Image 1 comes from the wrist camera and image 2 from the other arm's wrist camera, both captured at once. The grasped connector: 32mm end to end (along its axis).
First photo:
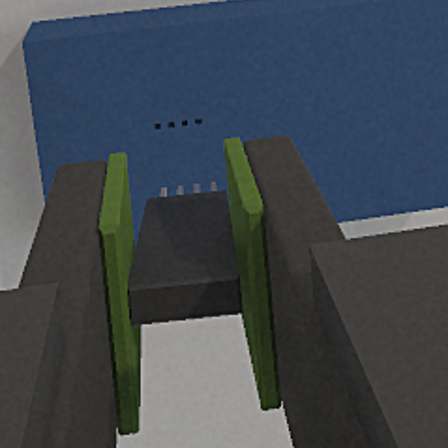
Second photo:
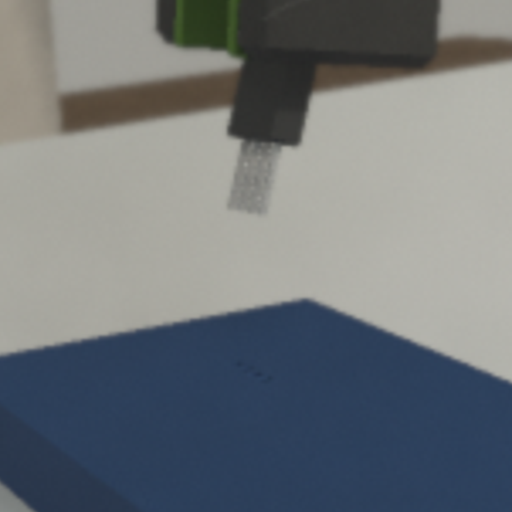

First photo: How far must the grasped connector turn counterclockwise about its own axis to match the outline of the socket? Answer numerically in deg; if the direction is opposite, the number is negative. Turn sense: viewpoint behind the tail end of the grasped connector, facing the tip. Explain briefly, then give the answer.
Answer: Across its tip, its midline runs from (161, 190) to (215, 184)
Matched to the socket, that would run from (161, 190) to (215, 184)
So it's rolled about 0°
Final answer: 0
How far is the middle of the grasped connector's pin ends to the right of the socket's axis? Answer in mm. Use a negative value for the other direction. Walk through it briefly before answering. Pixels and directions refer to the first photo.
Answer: Tip at (188, 187), socket at (177, 124)
Gap along the axis ≈ 17.7 mm
Pushed straight in, it lands at (180, 122)
Its miss has a component of 3.3 px right
Scale that way ≈ 5.41 px/mm
Offset = 3.3 / 5.41 = 0.6 mm
Final answer: 0.6
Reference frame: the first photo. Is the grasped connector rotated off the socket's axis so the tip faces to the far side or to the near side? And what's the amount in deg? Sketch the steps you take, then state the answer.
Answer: If it were straight, the grasped connector would be seen about 37° from end-on
It's seen about 18° from end-on
Its tail end leans 37 - 18 = 19° to the near side, so its tip points to the far side
Final answer: far side, 19°
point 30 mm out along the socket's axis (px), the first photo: (192, 253)
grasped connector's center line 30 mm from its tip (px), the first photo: (185, 292)
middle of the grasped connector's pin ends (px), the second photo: (246, 212)
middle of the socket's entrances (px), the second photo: (251, 371)
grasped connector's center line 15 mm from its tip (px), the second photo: (276, 76)
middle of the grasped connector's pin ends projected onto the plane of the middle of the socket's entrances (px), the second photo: (257, 371)
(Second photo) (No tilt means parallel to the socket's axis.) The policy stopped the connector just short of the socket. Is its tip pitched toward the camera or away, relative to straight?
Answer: Its tip is pitched toward the camera.
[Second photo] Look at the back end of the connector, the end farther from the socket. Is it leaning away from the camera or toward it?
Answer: Away
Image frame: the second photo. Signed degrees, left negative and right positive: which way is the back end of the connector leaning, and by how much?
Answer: +16°
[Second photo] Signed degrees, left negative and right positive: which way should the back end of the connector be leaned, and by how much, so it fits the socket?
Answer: -16°
